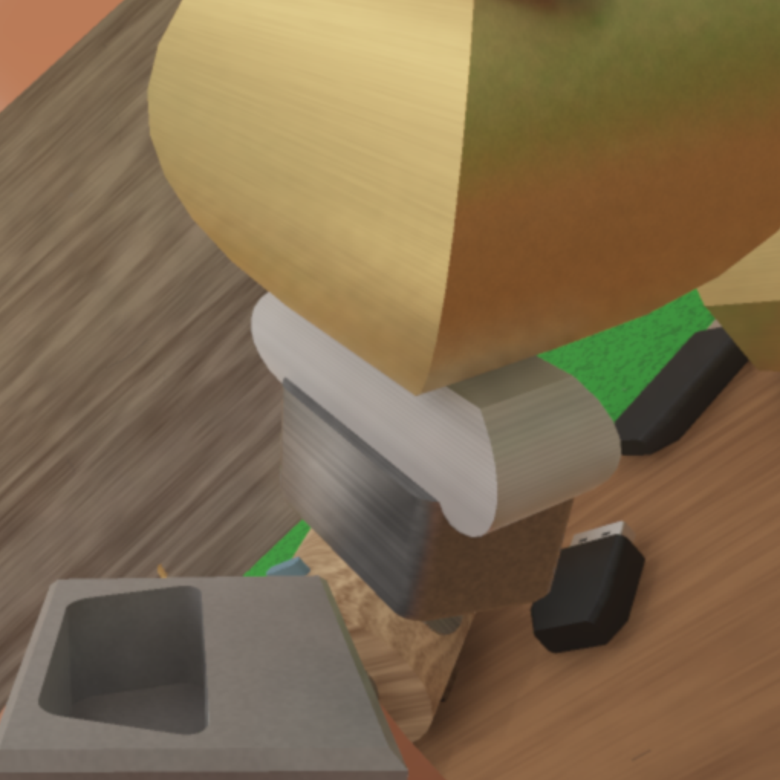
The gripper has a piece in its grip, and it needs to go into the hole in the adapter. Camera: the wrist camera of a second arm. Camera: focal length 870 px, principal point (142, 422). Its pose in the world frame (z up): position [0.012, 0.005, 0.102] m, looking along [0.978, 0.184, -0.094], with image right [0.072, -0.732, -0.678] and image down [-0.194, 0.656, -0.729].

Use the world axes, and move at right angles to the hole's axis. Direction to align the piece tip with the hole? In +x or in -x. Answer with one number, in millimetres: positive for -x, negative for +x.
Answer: 11

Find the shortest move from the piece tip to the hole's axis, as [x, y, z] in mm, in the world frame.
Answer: [-11.0, 24.0, 20.6]

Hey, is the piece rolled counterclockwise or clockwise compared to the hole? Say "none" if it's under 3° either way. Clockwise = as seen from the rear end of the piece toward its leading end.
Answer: counterclockwise

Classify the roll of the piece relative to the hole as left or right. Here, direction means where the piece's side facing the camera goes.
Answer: right

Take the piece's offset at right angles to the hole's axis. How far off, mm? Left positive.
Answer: -31 mm

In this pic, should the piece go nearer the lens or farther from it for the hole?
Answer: Nearer

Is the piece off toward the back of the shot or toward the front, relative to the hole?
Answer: Toward the back

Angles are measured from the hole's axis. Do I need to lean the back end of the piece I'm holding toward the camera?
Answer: No.
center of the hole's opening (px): (129, 647)
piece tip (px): (390, 532)
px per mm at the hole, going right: 8.6
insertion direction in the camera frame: [0.03, 0.98, 0.21]
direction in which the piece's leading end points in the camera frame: [0.07, 0.83, 0.56]
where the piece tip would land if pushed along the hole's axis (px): (388, 607)
